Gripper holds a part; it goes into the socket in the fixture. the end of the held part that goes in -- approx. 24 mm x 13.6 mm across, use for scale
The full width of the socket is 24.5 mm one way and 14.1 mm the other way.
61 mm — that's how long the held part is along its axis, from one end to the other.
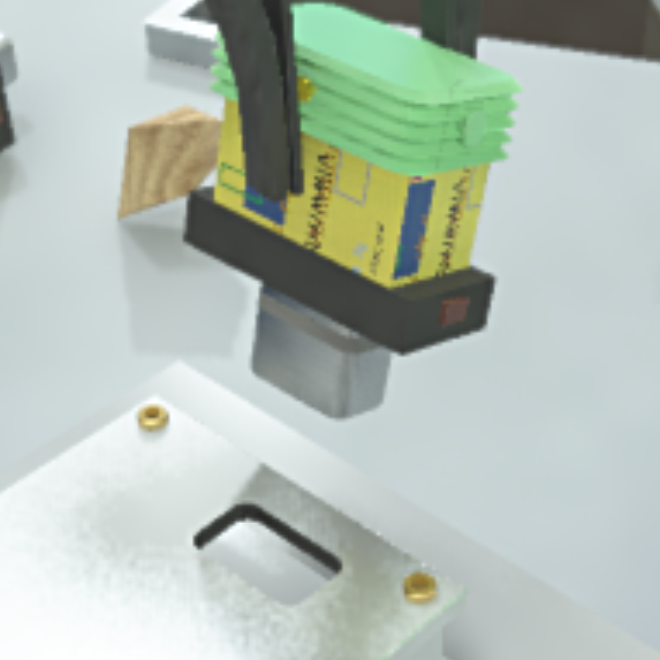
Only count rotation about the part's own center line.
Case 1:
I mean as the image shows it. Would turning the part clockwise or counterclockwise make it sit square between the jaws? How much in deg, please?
11° clockwise
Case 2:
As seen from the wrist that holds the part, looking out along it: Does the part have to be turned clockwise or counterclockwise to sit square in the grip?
Clockwise
